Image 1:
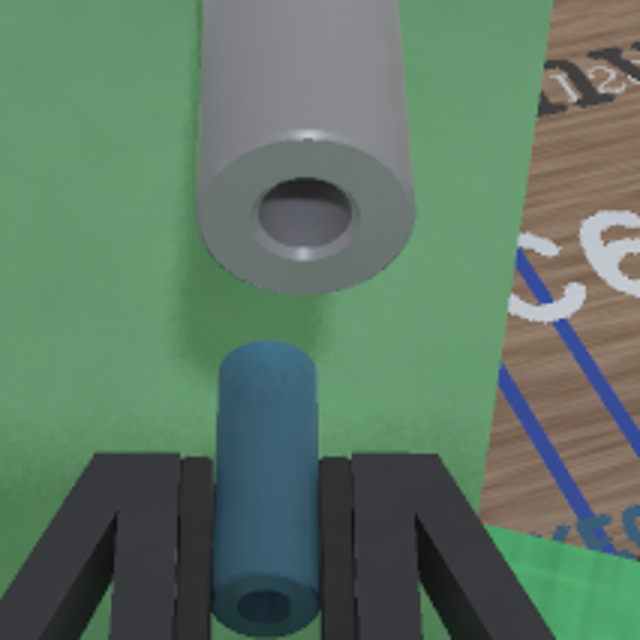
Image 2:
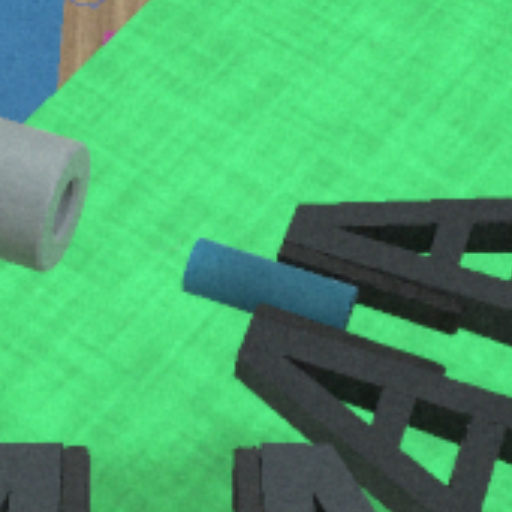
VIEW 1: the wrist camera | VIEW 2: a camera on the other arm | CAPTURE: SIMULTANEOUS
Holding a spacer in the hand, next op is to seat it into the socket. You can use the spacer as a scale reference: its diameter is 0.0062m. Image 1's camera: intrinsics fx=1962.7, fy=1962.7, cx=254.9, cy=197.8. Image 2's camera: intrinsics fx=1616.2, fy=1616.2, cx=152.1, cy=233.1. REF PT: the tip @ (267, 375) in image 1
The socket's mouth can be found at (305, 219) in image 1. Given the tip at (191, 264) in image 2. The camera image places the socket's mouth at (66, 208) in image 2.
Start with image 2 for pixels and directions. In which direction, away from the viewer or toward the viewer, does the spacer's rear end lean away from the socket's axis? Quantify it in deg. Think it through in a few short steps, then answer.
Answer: If it were straight, the spacer would be seen about 80° from end-on
It's seen about 80° from end-on
Its rear end leans 80 - 80 = 0°
Answer: 0 degrees
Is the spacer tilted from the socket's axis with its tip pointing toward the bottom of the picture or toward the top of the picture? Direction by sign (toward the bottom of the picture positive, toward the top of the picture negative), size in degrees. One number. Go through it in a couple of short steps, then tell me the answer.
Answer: Tip at (191, 264)
10 mm back along its center line: (280, 292)
If it were straight, that would be at (280, 292)
The difference has a component of 0.7 px toward the bottom of the picture
At about 9.4 px/mm, that's 0.7 / 9.4 = 0.1 mm
Its rear end leans asin(0.1 / 10) = 1° that way, so its tip points toward the top of the picture
Answer: -1
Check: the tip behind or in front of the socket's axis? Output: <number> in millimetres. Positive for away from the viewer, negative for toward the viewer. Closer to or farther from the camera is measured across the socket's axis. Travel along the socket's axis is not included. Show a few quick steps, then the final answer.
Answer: Image 2: tip at (191, 264), socket at (66, 208)
Image 1: tip at (267, 375), socket at (305, 219)
Let g be the gap along the axis, d the offset away from image 2's camera, and s the offset downward in image 2
s ≈ 1.6 mm
In image 2 it looks 14.6 mm out along the axis: 0.97 g + 0.25 d = 14.6
In image 1 it looks -2.5 mm across the axis (right is positive): 0.49 d - 0.87 s = -2.5
Solving: g = 15.6 mm, d = -2.3 mm
Answer: -2.3
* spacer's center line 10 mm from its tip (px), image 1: (266, 499)
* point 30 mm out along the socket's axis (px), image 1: (312, 570)
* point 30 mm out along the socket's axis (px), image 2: (324, 290)
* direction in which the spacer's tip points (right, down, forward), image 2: [-0.93, -0.30, 0.21]
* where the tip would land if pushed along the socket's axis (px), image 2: (56, 221)
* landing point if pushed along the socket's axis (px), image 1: (267, 207)
